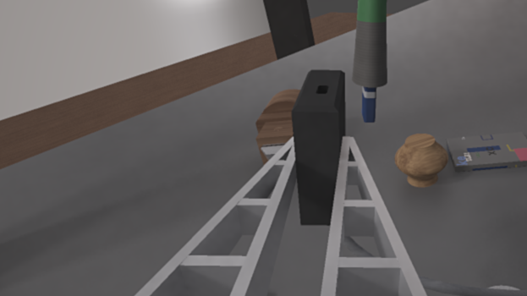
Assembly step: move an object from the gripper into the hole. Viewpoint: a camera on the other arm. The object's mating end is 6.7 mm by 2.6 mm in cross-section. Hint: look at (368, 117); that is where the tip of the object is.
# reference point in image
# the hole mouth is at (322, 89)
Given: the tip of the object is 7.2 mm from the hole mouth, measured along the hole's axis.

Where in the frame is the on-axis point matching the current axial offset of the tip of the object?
(321, 67)
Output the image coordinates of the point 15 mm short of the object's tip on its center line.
(370, 51)
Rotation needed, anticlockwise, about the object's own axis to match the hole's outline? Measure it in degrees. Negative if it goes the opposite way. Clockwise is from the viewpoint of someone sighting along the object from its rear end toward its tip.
-5
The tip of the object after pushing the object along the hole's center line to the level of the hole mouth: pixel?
(367, 145)
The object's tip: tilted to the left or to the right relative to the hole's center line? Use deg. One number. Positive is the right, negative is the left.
-1
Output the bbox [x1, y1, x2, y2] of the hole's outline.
[316, 85, 328, 93]
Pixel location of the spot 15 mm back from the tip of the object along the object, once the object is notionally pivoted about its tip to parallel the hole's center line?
(369, 53)
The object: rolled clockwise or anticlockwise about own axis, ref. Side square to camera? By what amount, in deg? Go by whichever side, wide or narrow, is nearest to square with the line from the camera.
6° anticlockwise
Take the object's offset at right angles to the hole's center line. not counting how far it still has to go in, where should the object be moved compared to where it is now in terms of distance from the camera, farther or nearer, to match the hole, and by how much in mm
farther, 37.2 mm
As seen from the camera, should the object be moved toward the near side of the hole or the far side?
far
